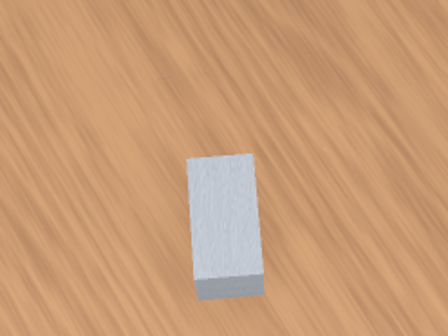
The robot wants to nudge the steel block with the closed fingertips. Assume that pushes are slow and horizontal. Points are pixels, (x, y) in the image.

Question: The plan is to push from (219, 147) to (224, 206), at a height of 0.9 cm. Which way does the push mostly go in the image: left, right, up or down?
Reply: down

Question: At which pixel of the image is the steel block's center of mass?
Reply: (225, 227)

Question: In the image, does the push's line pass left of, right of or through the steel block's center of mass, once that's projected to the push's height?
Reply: Through it

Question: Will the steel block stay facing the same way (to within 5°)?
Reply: Yes
